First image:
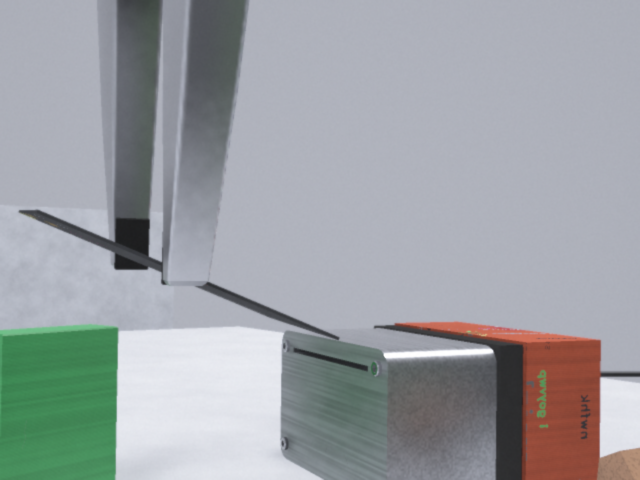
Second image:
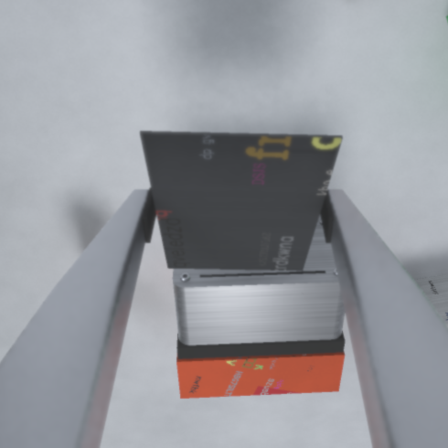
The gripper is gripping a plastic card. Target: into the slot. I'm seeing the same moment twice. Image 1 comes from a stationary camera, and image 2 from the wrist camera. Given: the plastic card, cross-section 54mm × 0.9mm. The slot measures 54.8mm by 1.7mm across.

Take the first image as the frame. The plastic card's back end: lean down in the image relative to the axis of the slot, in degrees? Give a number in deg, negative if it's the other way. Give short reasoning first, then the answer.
Leading end at (302, 326)
50 mm back along its center line: (150, 263)
If it were straight, that would be at (137, 330)
The difference has a component of 67.0 px up in the image
At about 3.59 px/mm, that's 67.0 / 3.59 = 18.7 mm
Its back end leans asin(18.7 / 50) = 22° that way, so its leading end points down in the image
Answer: -22
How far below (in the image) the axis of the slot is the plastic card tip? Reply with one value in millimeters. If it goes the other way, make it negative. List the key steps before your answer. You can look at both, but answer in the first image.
Leading end at (302, 326), slot at (327, 358)
Gap along the axis ≈ 14.5 mm
Pushed straight in, it lands at (345, 326)
Its miss has a component of 31.9 px up in the image
Scale that way ≈ 3.2 px/mm
Offset = 31.9 / 3.2 = 10.0 mm
Answer: -10.0
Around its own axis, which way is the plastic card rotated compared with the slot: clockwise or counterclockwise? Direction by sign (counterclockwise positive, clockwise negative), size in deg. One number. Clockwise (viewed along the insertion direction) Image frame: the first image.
-3
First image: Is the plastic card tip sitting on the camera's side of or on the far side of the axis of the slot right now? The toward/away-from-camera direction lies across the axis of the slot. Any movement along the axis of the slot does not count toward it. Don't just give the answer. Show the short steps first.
The first image: leading end at (302, 326), slot at (327, 358)
The second image: leading end at (235, 268), slot at (263, 274)
Let g be the gap along the axis, d the offset away from the first image's camera, and s the offset downward in the first image
s ≈ -10.0 mm
In the first image it looks 7.2 mm out along the axis: 0.9 g + 0.43 d + 0.01 s = 7.2
In the second image it looks -11.1 mm across the axis (right is positive): 0.98 d - 0.21 s = -11.1
Solving: g = 14.5 mm, d = -13.5 mm
Answer: Camera's side
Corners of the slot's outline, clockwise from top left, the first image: (294, 347), (366, 365), (366, 371), (294, 352)
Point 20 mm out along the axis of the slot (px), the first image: (269, 360)
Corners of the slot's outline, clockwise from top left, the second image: (201, 274), (323, 270), (324, 273), (201, 277)
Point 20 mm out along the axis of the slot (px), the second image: (264, 238)
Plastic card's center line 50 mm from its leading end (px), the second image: (238, 204)
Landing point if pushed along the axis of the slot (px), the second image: (235, 294)
